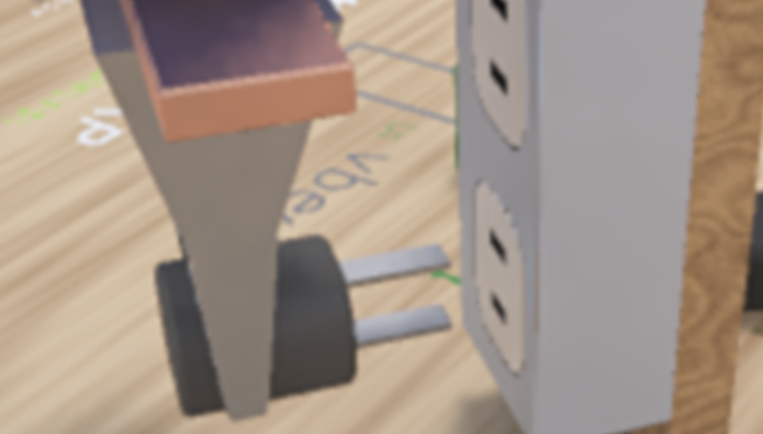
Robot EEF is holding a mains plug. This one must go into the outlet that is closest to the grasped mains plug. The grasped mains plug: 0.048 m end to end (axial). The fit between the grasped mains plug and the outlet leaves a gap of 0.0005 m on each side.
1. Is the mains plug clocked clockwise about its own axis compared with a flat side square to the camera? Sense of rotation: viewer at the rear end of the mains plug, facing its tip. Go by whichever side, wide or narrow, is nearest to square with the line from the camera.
Yes

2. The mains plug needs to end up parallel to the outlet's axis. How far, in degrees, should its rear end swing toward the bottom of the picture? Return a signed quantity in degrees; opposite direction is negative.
0

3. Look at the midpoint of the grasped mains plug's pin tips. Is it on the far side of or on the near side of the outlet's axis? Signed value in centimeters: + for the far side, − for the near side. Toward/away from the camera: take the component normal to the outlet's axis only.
-0.03

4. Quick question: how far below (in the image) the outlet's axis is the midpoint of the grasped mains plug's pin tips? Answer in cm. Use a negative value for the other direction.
-0.04

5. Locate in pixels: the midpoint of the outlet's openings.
(498,278)

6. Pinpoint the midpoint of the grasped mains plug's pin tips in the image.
(446,286)

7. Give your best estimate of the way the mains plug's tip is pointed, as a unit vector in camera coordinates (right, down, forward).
[0.94, -0.18, 0.28]

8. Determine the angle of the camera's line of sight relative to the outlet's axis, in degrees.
74 degrees

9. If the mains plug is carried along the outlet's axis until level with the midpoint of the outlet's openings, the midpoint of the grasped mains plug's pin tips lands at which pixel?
(498,276)
